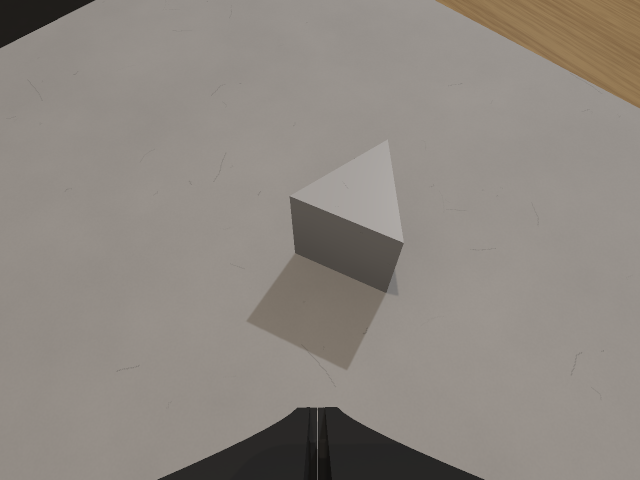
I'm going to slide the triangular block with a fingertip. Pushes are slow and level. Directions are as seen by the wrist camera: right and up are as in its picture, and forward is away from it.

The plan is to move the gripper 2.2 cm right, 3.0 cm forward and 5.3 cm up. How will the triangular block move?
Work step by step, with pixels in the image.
The push goes from [317, 435] to [380, 246].
In the image, it goes mostly up.
The center of mass is at [355, 222].
The push's line passes right of the center of mass.
Pushing up, right of the center of mass, turns it counterclockwise.
Answer: It slides, and turns counterclockwise by about 35° (seen from above).

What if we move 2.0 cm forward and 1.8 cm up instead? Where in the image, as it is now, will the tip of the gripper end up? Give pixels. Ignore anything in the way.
[317, 356]

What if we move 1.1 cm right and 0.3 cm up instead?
[357, 424]
